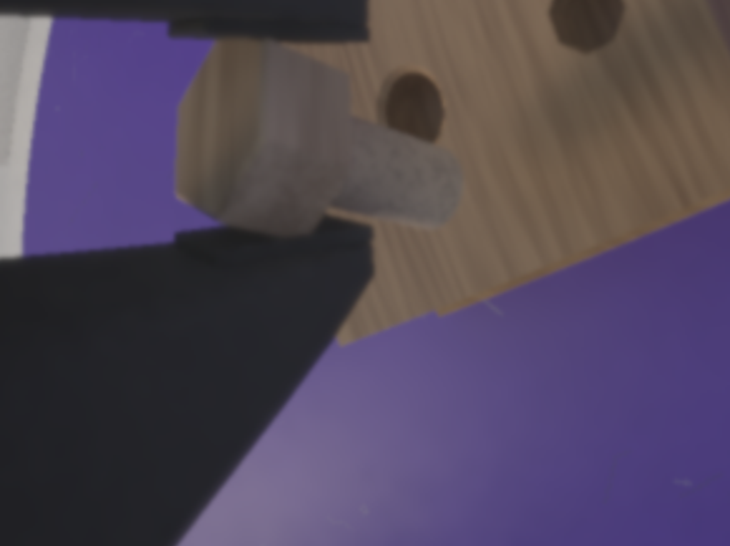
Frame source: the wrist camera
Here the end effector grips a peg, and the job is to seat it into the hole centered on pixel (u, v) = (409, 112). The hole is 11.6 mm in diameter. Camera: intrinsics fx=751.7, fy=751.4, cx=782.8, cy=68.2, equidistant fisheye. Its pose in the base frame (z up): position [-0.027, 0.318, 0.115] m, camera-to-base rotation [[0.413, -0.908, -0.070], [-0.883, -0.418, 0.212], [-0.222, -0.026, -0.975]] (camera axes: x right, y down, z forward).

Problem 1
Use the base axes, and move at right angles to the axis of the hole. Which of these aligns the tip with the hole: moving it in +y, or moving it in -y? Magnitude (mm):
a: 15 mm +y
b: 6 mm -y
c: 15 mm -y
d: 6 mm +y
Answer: a
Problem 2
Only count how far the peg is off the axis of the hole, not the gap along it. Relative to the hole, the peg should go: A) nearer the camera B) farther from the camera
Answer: B
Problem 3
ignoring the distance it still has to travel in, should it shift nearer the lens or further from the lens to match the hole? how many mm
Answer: further from the lens, 10 mm
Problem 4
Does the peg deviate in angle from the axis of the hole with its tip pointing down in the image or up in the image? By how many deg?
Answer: down, 17 deg
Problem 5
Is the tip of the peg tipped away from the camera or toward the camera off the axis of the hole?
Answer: toward
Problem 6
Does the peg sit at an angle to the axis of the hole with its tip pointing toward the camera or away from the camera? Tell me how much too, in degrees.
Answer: toward, 4 deg
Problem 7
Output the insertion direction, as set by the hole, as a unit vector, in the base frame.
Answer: [0.00, 0.00, -1.00]
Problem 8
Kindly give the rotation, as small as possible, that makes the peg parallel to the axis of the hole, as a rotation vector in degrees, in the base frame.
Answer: [12, -13, 0]
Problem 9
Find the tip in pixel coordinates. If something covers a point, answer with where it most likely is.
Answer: (439, 189)
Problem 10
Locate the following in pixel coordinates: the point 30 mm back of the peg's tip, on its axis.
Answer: (244, 130)
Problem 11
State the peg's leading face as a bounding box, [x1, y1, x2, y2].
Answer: [417, 158, 462, 221]
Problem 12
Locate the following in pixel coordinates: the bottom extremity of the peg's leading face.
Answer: (437, 221)
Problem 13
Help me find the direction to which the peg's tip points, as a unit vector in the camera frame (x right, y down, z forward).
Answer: [0.31, 0.31, 0.90]
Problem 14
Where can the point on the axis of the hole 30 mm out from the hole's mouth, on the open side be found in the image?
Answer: (243, 117)
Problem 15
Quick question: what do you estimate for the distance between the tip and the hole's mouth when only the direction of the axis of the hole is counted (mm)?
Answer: 8 mm
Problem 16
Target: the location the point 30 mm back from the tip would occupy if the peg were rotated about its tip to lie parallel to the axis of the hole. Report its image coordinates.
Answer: (254, 221)
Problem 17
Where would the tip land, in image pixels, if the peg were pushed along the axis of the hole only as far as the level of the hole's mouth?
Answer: (474, 183)
